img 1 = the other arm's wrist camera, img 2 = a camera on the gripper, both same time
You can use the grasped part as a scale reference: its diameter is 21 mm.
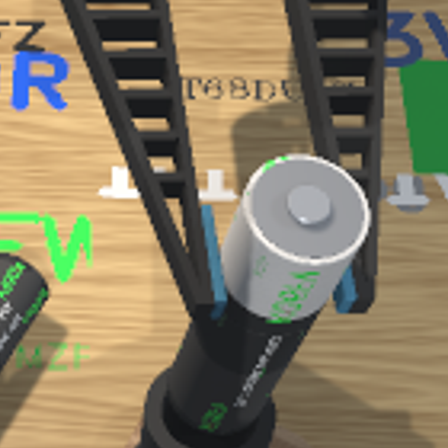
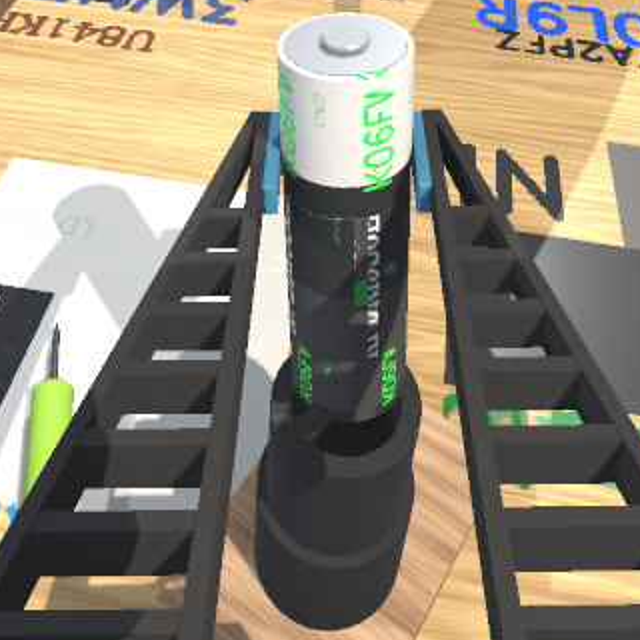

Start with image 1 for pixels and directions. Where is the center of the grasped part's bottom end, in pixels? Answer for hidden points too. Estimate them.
(215, 390)
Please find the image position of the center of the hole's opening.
(210, 411)
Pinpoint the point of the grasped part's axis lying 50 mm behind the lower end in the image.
(276, 270)
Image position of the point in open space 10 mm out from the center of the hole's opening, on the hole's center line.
(215, 386)
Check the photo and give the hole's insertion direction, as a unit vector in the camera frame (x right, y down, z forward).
[-0.01, 0.50, 0.86]
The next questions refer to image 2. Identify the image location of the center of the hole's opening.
(346, 400)
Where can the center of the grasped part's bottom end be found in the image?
(348, 373)
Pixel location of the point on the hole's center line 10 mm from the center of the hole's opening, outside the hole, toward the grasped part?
(350, 369)
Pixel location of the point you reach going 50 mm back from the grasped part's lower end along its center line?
(346, 151)
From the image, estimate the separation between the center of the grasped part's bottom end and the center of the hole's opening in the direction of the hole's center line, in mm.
9 mm
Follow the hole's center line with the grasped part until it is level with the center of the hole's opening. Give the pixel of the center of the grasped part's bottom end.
(345, 400)
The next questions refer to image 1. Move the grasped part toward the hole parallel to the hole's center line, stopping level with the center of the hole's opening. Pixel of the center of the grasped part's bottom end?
(211, 411)
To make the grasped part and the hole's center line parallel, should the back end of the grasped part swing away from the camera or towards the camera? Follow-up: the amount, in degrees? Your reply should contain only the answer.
Away, 6°
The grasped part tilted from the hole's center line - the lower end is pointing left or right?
Left
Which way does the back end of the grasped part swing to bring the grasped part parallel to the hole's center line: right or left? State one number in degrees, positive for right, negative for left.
-7
